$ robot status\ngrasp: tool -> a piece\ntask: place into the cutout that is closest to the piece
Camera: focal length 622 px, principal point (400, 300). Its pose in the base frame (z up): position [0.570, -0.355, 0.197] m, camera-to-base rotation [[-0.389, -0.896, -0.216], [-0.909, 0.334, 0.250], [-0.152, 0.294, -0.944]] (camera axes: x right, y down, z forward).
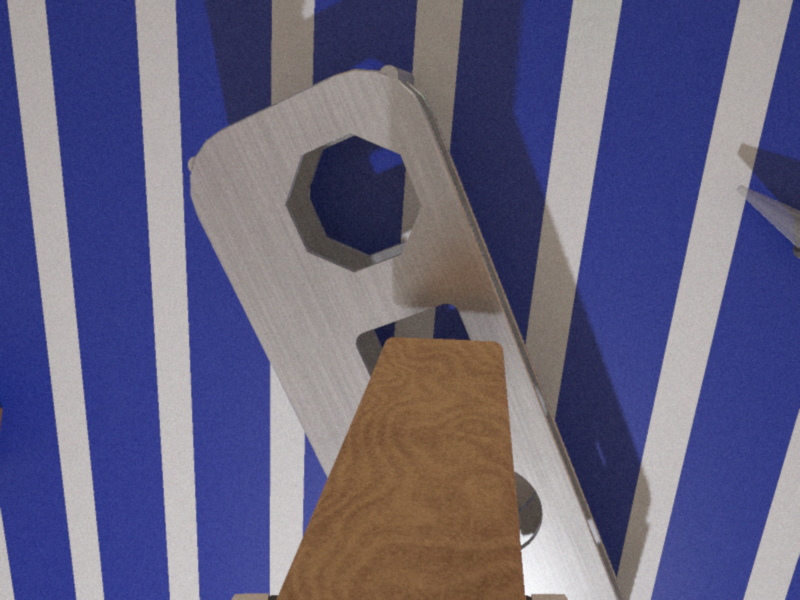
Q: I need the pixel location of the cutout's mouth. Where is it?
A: (423, 367)
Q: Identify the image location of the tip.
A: (442, 393)
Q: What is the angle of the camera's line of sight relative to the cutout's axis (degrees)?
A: 24°
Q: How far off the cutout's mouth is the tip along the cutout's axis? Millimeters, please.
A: 20 mm
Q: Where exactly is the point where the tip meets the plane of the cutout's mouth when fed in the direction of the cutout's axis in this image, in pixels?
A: (448, 363)
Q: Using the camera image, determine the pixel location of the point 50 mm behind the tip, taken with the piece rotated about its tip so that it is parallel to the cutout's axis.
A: (417, 517)
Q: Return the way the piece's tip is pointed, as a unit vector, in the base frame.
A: [0.00, 0.03, -1.00]
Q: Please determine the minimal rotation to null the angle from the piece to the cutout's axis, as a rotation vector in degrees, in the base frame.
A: [-2, 0, 0]
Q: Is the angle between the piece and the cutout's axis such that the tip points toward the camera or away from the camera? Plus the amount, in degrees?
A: Away, 1°
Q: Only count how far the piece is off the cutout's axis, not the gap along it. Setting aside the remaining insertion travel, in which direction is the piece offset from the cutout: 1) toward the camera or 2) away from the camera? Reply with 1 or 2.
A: 1
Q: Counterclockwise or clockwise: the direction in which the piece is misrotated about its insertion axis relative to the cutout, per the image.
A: clockwise
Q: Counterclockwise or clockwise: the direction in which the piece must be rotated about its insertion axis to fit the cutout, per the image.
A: counterclockwise
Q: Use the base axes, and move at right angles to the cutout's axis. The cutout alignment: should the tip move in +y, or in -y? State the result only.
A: +y
